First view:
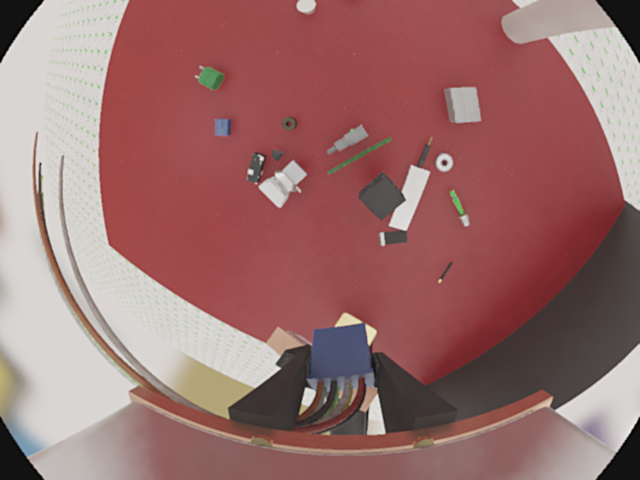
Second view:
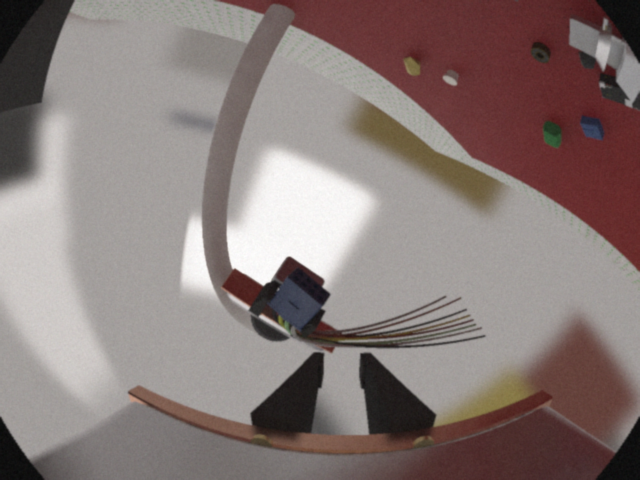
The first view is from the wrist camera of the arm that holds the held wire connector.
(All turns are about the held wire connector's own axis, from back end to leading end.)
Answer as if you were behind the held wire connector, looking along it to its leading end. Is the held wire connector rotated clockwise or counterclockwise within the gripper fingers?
counterclockwise
